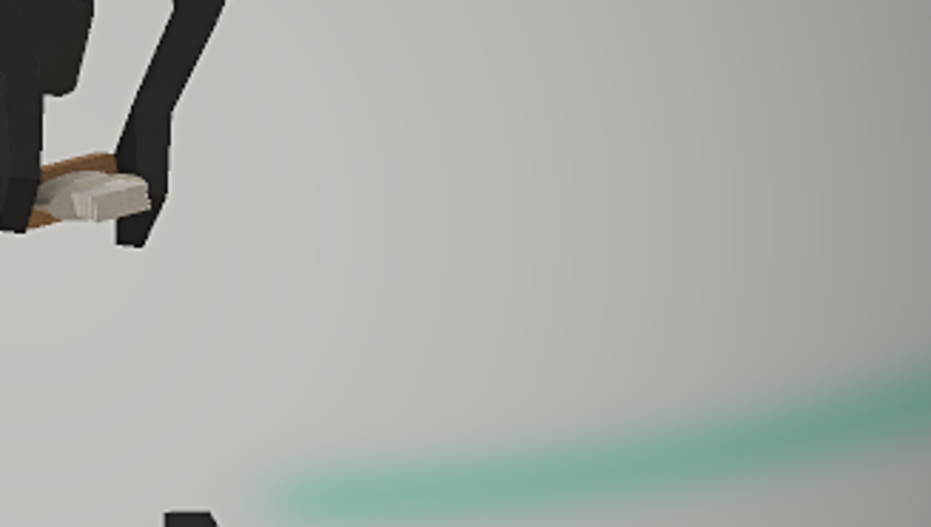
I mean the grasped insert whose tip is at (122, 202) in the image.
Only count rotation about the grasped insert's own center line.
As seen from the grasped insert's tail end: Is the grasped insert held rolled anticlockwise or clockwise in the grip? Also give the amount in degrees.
clockwise, 22°
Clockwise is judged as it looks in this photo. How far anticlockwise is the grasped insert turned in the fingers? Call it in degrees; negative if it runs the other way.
22
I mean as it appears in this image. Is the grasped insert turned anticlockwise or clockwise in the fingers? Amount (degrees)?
anticlockwise, 22°
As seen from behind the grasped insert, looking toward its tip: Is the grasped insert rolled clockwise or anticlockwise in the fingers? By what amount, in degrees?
clockwise, 22°
